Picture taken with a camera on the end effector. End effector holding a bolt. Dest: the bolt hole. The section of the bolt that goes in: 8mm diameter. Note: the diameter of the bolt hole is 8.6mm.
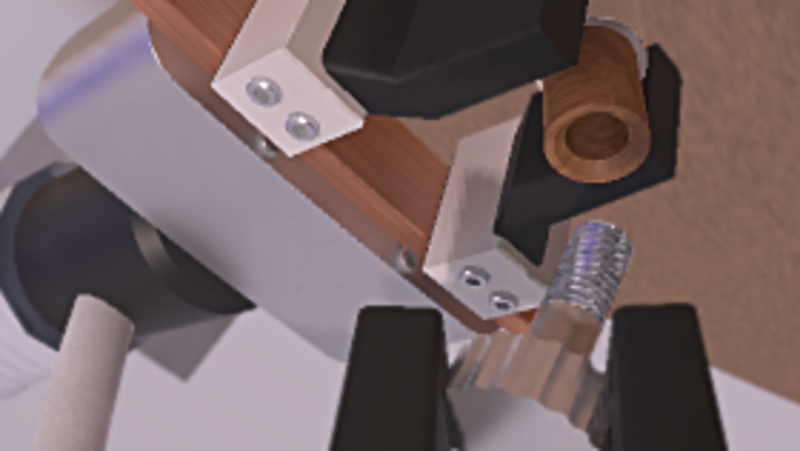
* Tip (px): (604, 241)
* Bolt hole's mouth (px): (597, 144)
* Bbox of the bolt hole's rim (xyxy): [565, 120, 629, 168]
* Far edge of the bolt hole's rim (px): (599, 168)
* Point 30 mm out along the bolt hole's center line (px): (614, 326)
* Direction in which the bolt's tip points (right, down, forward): [0.37, -0.52, 0.77]
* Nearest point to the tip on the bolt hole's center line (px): (604, 217)
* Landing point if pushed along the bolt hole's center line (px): (597, 168)

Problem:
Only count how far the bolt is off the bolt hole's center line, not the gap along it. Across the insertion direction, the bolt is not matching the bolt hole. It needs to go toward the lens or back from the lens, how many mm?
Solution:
Toward the lens, 4 mm.

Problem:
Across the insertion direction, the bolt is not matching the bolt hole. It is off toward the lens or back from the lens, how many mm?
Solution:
Back from the lens, 4 mm.

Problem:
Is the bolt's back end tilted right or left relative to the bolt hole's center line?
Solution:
Left

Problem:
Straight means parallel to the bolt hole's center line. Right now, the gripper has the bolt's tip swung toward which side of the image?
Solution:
Right

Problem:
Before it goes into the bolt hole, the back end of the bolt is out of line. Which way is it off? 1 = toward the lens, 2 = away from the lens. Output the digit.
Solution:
1

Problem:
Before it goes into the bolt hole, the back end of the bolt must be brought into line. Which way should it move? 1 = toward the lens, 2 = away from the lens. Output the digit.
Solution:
2
